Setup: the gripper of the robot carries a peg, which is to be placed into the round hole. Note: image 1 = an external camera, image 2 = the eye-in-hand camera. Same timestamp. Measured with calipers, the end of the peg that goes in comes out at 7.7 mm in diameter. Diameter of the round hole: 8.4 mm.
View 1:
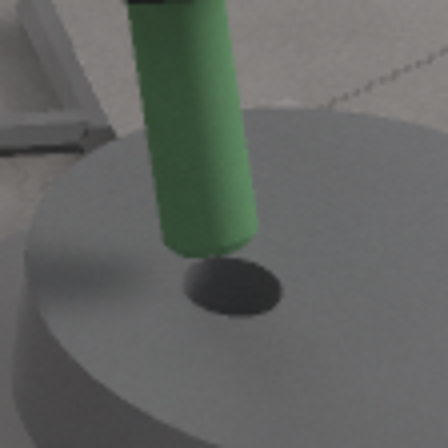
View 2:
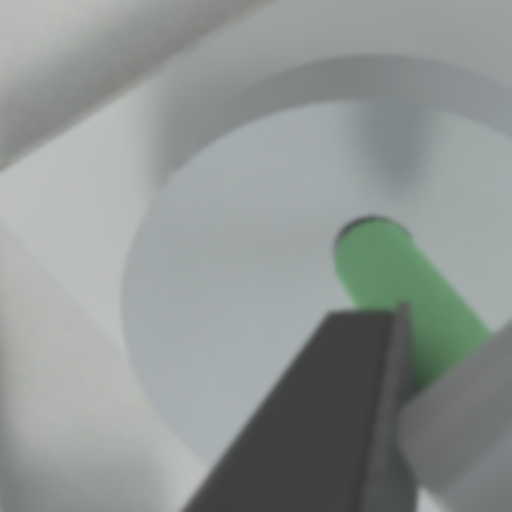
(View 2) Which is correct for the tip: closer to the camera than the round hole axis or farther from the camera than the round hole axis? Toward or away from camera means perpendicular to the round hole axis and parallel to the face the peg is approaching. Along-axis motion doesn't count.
closer

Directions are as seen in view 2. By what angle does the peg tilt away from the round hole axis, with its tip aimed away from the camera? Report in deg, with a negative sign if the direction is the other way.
16

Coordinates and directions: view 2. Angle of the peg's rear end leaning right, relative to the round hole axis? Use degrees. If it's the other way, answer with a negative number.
20
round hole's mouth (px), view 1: [231, 286]
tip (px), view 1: [212, 247]
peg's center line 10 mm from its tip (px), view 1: [194, 127]
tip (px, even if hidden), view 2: [371, 255]
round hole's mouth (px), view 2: [374, 252]
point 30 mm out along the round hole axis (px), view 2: [325, 470]
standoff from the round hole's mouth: 4 mm
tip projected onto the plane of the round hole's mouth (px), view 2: [376, 234]
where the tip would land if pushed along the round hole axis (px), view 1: [206, 285]
